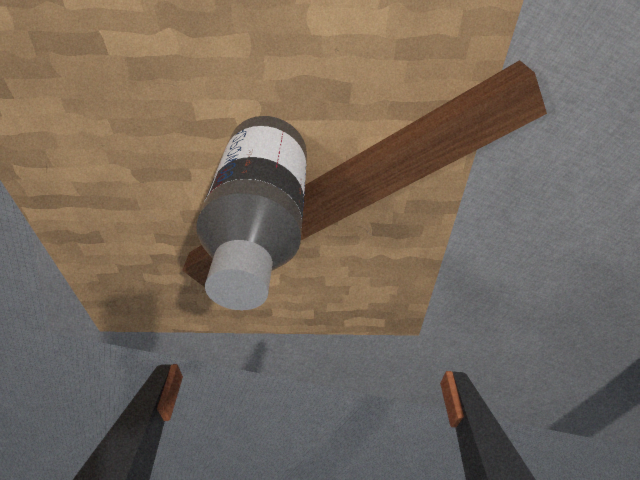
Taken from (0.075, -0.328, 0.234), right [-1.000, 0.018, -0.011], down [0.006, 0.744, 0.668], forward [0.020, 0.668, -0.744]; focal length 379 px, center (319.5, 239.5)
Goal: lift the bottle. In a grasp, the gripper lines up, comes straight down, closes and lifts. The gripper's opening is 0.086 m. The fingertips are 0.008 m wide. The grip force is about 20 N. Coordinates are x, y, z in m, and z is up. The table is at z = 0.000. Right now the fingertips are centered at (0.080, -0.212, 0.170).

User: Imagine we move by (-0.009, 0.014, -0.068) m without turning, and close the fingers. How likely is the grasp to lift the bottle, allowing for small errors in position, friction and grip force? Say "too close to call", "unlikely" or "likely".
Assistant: unlikely

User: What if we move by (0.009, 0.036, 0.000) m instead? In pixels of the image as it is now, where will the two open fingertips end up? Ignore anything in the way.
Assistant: (181, 417) and (400, 422)

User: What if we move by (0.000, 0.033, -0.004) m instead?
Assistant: (206, 403) and (423, 408)

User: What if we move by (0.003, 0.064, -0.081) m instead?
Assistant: (242, 299) and (385, 303)

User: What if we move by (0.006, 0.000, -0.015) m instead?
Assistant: (175, 331) and (415, 338)

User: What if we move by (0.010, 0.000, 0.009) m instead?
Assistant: (142, 395) and (417, 402)

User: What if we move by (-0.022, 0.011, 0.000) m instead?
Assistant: (253, 386) and (500, 392)

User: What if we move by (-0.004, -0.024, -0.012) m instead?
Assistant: (184, 294) and (462, 301)

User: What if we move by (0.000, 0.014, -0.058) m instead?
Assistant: (224, 271) and (408, 276)
